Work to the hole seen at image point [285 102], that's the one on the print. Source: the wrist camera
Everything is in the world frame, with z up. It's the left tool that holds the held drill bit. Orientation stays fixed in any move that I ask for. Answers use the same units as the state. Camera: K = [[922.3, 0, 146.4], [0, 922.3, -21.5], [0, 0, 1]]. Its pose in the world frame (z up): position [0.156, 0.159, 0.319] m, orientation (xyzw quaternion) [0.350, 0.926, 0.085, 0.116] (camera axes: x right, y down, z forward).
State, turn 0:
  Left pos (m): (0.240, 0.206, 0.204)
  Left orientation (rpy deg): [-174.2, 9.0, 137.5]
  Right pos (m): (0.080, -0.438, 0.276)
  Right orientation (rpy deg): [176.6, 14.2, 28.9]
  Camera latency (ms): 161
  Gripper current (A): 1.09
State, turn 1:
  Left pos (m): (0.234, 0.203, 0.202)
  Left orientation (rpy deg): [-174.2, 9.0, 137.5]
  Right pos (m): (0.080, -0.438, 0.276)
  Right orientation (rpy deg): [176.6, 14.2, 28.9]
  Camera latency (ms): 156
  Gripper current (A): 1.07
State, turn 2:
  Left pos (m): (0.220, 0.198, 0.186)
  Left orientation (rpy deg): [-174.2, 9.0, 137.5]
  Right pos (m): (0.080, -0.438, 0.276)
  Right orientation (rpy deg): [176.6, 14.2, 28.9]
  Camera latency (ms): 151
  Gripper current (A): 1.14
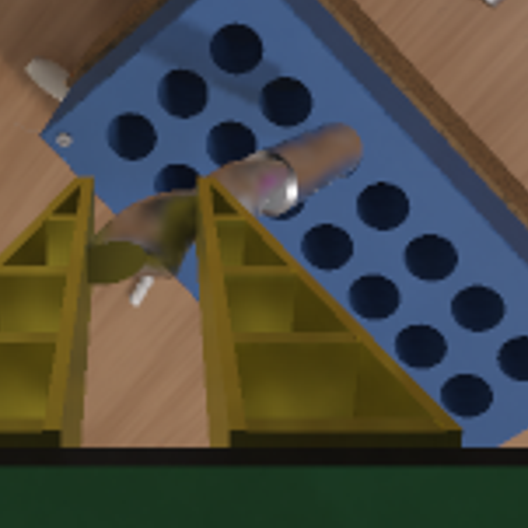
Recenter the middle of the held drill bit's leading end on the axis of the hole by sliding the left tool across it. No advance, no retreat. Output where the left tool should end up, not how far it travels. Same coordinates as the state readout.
(0.228, 0.188, 0.186)
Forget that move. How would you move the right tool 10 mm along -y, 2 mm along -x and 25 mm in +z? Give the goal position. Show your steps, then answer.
Now at (0.080, -0.438, 0.276)
Move by (-0.002, -0.010, 0.025)
x: 0.080 - 0.002 = 0.078
y: -0.438 - 0.010 = -0.448
z: 0.276 + 0.025 = 0.301
Final answer: (0.078, -0.448, 0.301)
